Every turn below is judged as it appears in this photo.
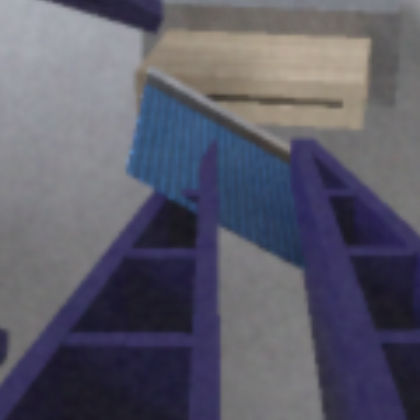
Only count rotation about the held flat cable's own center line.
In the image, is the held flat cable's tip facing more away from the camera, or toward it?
Away
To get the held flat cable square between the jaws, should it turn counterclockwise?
Yes
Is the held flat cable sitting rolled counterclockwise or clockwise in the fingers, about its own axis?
Clockwise
